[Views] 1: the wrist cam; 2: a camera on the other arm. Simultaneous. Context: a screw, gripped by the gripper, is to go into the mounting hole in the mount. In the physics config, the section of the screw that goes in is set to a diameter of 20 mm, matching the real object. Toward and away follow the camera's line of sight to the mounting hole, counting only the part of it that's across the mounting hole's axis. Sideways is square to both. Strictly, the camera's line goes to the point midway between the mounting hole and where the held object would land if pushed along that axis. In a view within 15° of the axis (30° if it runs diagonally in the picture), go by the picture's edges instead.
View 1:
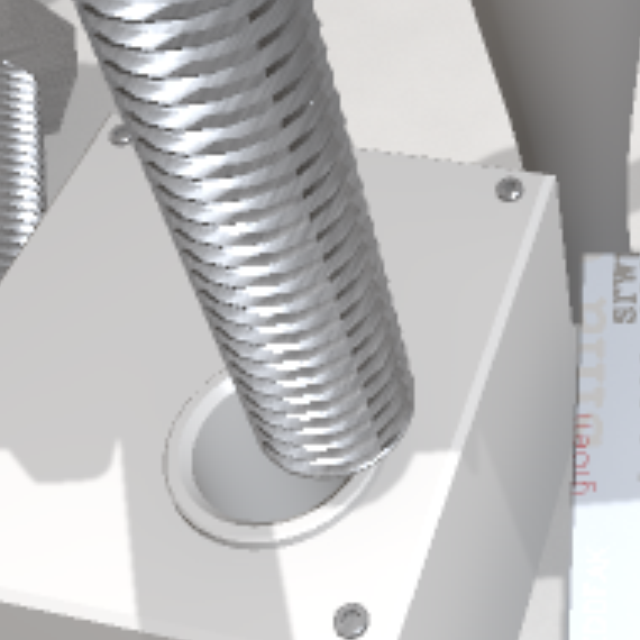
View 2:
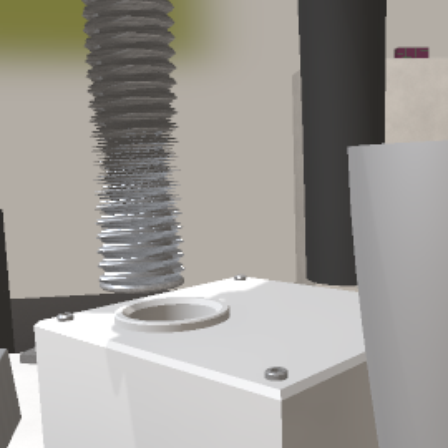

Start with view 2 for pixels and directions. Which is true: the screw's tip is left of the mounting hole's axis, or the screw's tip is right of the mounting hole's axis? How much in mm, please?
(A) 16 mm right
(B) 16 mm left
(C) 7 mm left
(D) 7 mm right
C
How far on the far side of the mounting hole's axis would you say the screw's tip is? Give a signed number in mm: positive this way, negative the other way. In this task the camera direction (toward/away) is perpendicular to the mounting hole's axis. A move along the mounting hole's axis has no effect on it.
-7
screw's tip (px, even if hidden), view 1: (336, 411)
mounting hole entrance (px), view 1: (274, 438)
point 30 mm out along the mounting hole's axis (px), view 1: (217, 292)
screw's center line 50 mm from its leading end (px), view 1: (239, 124)
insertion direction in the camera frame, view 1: [0.05, 0.71, 0.70]
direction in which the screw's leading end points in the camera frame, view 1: [0.06, 0.71, 0.70]
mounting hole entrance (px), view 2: (172, 308)
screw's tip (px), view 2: (142, 285)
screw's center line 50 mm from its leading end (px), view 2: (130, 60)
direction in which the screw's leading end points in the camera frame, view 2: [0.03, 0.99, 0.13]
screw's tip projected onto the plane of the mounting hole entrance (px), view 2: (144, 316)
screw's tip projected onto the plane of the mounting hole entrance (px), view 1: (347, 444)
